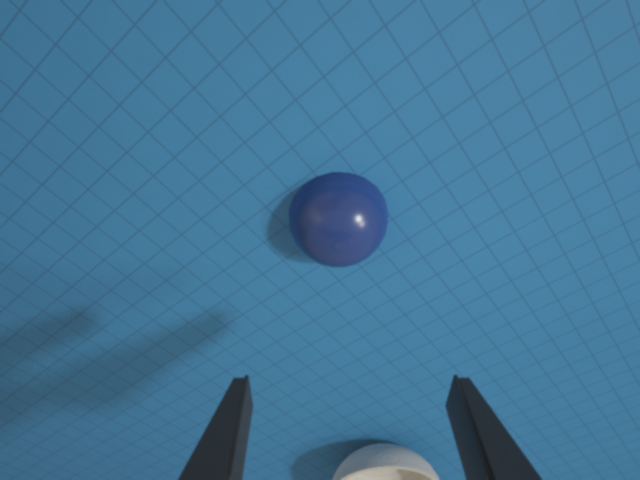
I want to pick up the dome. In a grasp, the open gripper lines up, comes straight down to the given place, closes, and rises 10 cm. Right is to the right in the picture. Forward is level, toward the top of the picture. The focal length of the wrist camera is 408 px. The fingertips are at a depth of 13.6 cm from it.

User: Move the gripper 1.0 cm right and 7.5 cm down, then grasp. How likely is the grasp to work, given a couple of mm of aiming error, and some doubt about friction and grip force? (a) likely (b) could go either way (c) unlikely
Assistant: c

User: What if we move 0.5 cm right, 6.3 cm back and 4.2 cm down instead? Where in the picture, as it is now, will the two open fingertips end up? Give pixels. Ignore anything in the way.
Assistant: [285, 398] and [416, 397]

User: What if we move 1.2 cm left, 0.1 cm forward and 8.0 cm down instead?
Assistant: [249, 249] and [382, 249]
